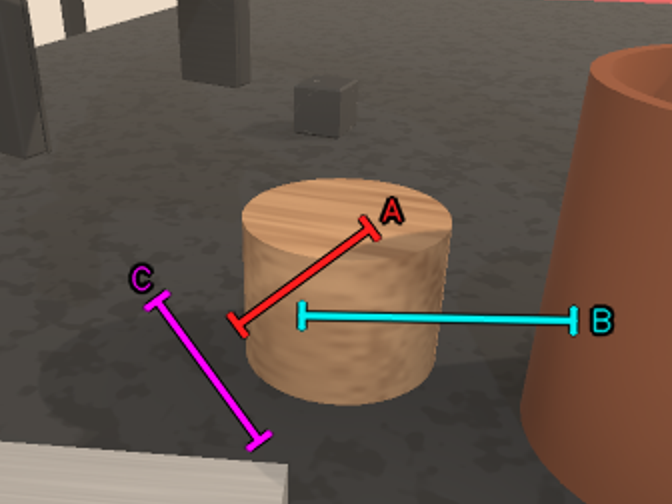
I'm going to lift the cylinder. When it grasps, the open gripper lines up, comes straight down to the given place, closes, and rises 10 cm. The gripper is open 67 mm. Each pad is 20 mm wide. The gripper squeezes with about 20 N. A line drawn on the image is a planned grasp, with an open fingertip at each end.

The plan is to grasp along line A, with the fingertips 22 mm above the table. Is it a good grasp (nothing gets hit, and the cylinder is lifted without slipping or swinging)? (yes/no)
yes
